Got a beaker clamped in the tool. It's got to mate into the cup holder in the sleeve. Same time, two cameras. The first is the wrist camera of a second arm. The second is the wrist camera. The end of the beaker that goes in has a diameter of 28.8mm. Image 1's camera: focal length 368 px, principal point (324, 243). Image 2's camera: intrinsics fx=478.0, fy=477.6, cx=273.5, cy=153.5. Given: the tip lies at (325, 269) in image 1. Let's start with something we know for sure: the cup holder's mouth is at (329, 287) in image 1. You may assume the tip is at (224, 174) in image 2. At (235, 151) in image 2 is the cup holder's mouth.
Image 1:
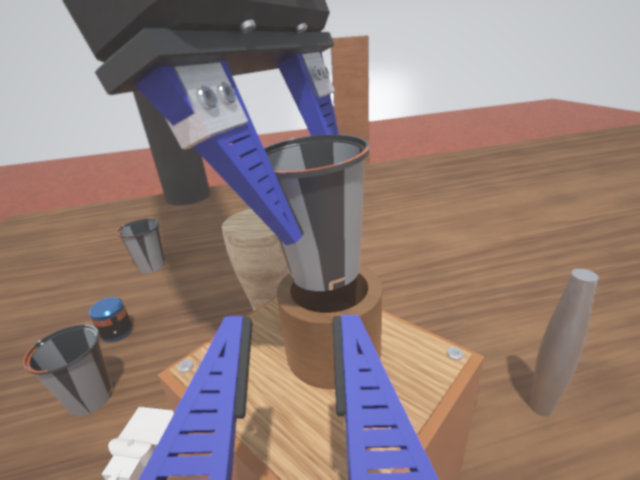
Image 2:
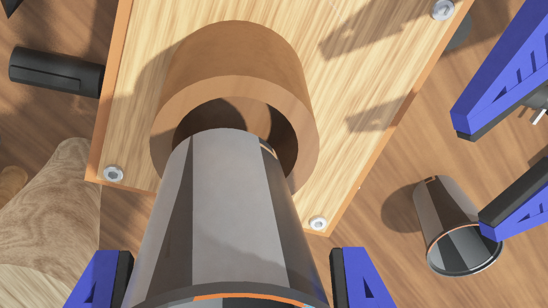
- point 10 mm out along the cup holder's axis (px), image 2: (235, 175)
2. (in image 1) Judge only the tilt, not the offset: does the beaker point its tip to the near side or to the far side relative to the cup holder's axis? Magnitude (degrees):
1° to the far side
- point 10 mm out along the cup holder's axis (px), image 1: (327, 267)
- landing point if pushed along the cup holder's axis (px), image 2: (224, 159)
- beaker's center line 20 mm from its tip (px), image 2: (225, 234)
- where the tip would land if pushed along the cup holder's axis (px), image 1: (326, 282)
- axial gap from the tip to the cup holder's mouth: 6.6 mm
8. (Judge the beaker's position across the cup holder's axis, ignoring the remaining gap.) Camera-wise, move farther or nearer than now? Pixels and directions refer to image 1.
Nearer
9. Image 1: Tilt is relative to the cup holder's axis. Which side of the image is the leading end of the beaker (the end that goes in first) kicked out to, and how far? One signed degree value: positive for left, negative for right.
-3°
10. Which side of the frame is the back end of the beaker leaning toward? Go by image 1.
Left
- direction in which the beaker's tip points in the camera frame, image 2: [-0.09, -0.62, 0.78]
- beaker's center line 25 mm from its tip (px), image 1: (317, 215)
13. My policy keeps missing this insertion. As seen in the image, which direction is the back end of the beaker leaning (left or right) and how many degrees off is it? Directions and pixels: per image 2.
Right, 2 degrees
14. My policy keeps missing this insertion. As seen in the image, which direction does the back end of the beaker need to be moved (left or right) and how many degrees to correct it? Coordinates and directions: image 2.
Left, 2 degrees
